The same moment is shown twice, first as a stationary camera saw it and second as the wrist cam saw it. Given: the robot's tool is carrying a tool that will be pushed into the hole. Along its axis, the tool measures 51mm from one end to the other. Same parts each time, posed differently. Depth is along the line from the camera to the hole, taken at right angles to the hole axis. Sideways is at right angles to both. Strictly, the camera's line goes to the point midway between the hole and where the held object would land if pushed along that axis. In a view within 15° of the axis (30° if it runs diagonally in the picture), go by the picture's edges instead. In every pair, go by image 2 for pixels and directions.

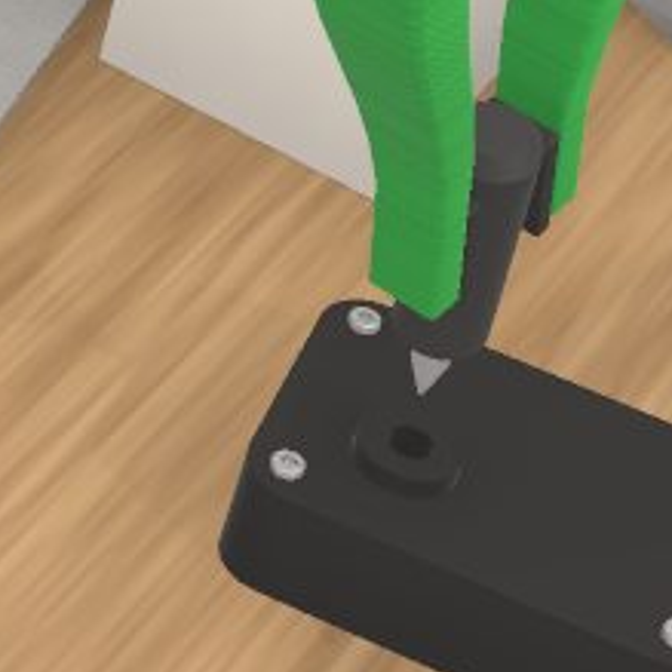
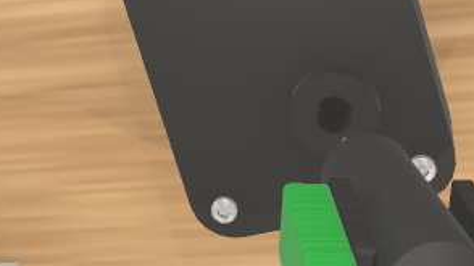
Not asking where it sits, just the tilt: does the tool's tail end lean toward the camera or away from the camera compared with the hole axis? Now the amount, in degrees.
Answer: Toward, 5 degrees

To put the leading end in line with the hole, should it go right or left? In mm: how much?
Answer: Left, 2.1 mm

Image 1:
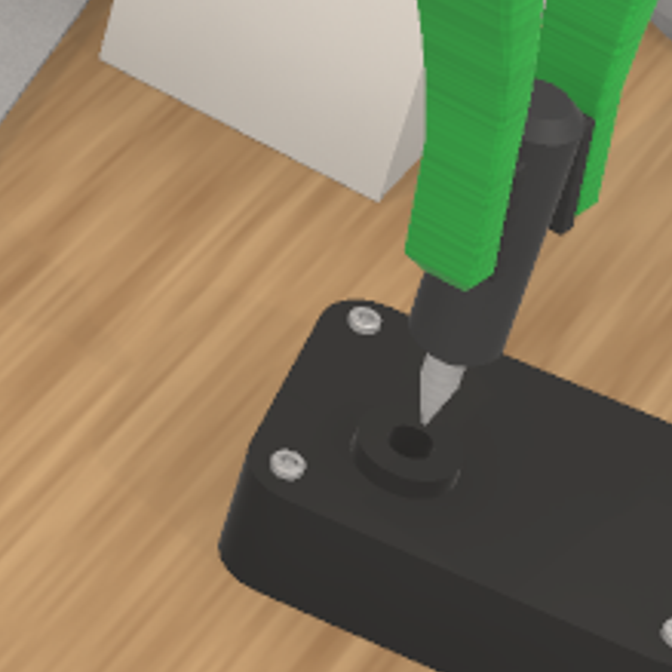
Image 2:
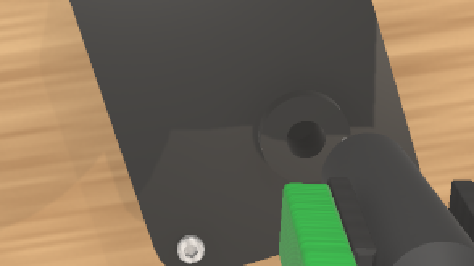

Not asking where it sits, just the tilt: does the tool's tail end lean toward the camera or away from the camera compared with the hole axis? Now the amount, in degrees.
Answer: 0 degrees

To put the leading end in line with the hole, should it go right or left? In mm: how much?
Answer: Left, 5.0 mm

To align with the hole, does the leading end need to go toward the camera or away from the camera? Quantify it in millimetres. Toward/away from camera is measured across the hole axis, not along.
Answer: Away, 0.1 mm
